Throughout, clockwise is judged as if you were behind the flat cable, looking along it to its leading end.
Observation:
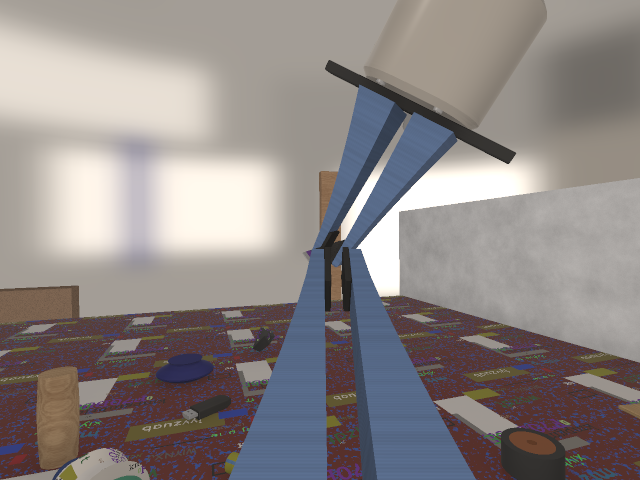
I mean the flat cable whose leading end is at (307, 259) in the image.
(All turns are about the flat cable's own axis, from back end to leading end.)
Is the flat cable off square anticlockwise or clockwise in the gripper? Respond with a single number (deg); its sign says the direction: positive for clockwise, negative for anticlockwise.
-19.5

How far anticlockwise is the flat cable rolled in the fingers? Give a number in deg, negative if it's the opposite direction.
19.5
